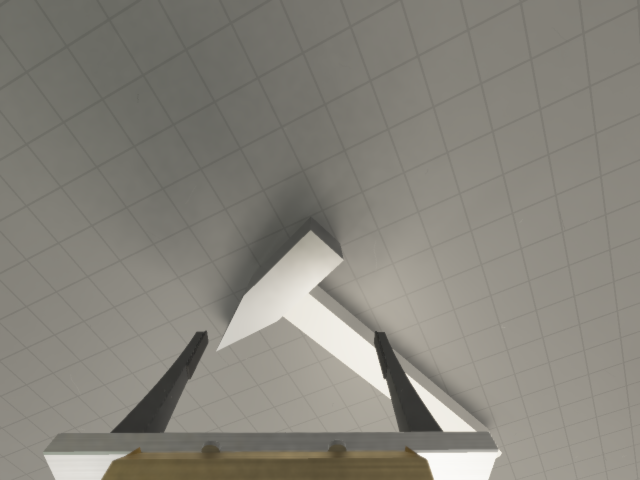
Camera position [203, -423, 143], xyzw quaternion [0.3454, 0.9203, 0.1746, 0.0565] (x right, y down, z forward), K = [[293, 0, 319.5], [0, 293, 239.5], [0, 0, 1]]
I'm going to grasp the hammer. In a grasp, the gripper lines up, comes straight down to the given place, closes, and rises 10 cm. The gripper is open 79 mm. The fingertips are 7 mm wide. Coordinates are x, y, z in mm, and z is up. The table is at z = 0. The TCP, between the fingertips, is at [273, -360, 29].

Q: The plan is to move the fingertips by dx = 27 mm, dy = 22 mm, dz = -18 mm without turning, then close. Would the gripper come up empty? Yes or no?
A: Yes
